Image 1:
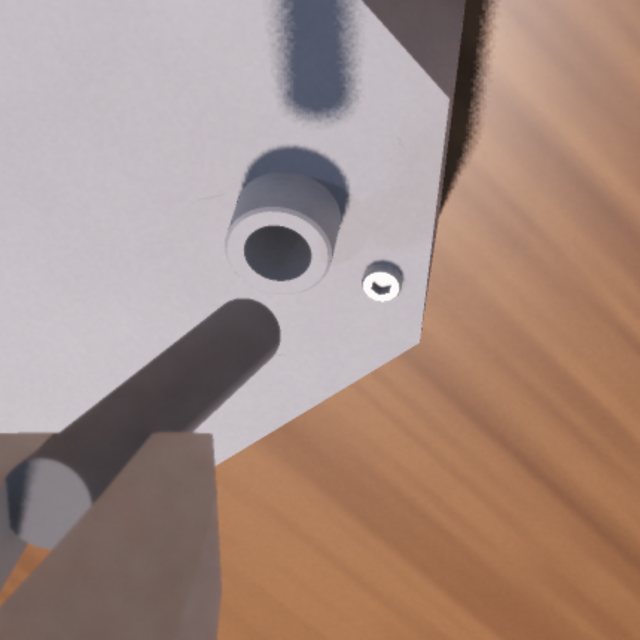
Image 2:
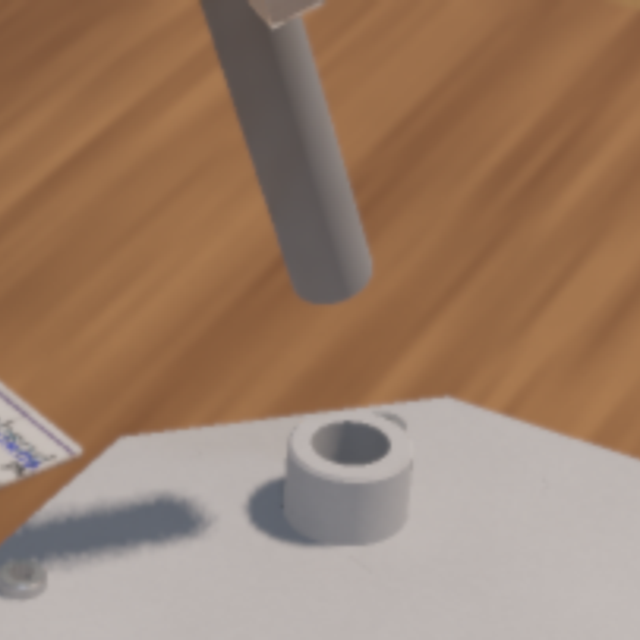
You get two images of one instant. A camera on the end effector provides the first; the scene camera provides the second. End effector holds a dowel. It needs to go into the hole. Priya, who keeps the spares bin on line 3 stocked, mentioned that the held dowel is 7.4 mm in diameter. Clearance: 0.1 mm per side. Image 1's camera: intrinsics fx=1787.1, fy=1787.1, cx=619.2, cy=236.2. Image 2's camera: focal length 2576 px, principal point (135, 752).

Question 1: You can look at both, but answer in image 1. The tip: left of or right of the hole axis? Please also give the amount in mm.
0.9 mm left

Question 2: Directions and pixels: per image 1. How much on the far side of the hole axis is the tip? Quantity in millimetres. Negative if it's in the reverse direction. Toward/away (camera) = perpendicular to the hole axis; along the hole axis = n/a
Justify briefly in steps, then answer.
Image 1: tip at (245, 332), hole at (277, 253)
Image 2: tip at (332, 274), hole at (350, 443)
Let g be the gap along the axis, d the offset away from image 1's camera, and s the offset to the right in image 1
s ≈ -0.9 mm
In image 1 it looks 8.7 mm out along the axis: 0.59 g + 0.81 d = 8.7
In image 2 it looks 15.0 mm out along the axis: 0.83 g + 0.09 d + 0.55 s = 15.0
Solving: g = 19.0 mm, d = -3.1 mm
Answer: -3.1

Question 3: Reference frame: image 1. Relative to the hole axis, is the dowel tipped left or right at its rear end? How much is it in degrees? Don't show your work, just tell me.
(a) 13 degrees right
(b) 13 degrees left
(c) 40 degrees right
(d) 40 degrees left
b

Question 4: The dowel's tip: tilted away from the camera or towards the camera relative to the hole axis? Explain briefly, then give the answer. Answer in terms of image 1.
Tip at (245, 332)
30 mm back along its center line: (133, 428)
If it were straight, that would be at (187, 536)
The difference has a component of 74.2 px towards the camera
At about 8.4 px/mm, that's 74.2 / 8.4 = 8.8 mm
Its rear end leans asin(8.8 / 30) = 17° that way, so its tip points away from the camera
Answer: away

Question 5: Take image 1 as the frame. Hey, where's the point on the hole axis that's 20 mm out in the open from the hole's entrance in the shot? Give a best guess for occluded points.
(246, 363)

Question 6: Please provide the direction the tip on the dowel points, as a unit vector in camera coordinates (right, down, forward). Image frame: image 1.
[0.12, -0.23, 0.97]

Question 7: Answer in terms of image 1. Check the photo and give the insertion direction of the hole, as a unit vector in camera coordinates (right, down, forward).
[0.00, -0.56, 0.83]

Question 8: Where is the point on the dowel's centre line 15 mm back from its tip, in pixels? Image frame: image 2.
(295, 153)

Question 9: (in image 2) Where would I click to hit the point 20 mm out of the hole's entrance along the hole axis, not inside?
(365, 258)

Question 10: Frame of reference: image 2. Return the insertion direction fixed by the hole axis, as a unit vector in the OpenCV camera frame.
[-0.01, 0.76, 0.65]

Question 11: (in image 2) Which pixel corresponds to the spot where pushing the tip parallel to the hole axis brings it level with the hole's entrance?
(320, 449)

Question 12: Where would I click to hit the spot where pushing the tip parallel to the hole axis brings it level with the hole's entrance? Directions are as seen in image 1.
(275, 230)

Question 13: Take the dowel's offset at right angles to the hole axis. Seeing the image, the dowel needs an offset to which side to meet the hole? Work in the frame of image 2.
The right

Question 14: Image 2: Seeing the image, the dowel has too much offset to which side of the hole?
The left
